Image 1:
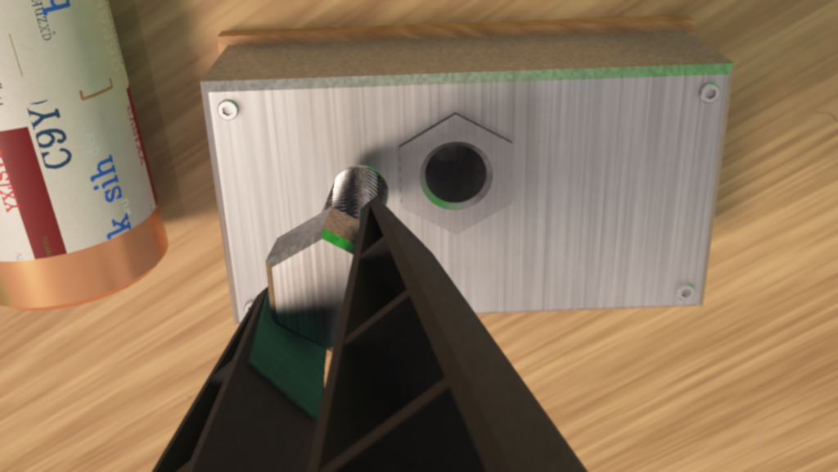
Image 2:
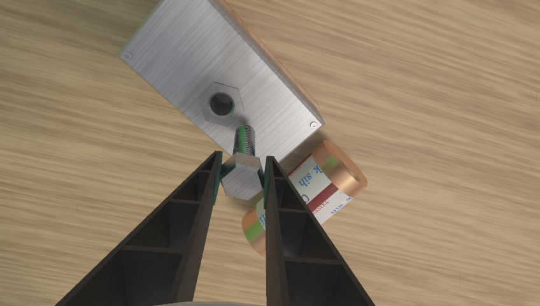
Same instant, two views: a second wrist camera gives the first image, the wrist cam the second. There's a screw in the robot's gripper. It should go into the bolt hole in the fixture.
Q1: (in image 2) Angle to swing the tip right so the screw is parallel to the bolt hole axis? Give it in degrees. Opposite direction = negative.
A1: 2
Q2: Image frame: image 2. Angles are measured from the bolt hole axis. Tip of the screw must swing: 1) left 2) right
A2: 2
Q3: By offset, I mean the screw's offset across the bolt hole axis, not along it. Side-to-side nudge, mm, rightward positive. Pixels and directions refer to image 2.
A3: -17.3 mm
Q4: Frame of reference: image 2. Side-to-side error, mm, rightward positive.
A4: 17.3 mm
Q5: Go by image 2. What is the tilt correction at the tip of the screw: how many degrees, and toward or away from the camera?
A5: 5° away from the camera
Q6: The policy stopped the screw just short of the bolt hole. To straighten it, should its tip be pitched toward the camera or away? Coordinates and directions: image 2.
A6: Its tip should be pitched away from the camera.
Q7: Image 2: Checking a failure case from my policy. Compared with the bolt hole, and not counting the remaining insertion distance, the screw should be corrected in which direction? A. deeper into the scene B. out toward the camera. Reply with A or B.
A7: B
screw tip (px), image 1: [361, 191]
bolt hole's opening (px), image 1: [456, 176]
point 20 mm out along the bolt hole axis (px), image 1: [463, 214]
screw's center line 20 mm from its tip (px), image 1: [349, 226]
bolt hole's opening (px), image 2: [221, 105]
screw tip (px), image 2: [245, 133]
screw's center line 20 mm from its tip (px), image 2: [244, 150]
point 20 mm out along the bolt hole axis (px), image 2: [216, 116]
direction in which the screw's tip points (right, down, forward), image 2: [-0.04, -0.52, 0.86]
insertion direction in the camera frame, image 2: [-0.03, -0.43, 0.90]
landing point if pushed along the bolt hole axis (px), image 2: [245, 129]
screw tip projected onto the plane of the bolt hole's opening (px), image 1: [362, 179]
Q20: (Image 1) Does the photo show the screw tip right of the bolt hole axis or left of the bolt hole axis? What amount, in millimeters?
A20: 20.3 mm left
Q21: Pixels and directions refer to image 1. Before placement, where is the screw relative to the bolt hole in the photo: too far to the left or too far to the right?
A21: It's too far to the left.
